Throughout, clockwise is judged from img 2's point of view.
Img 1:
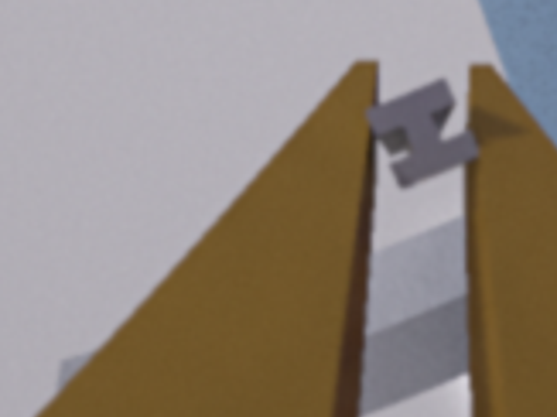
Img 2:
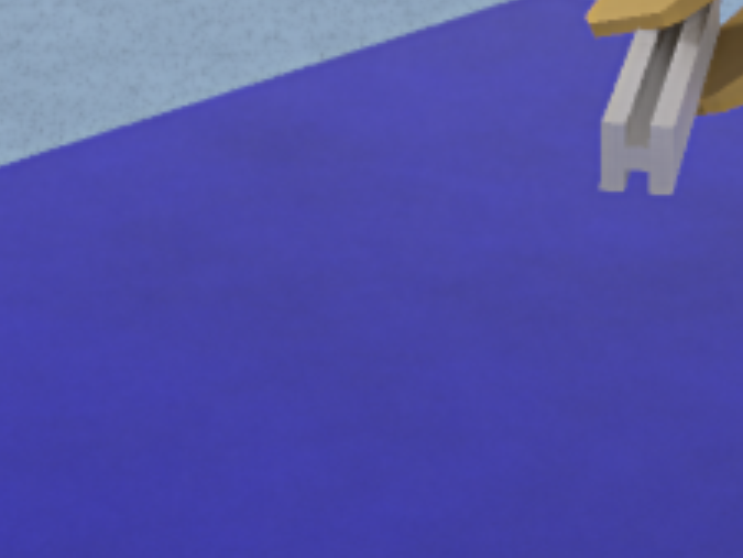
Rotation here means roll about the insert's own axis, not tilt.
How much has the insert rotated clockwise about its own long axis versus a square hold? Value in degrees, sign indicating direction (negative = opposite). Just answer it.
26

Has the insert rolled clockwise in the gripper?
yes

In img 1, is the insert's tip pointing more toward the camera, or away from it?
away

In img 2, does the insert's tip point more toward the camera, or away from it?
toward
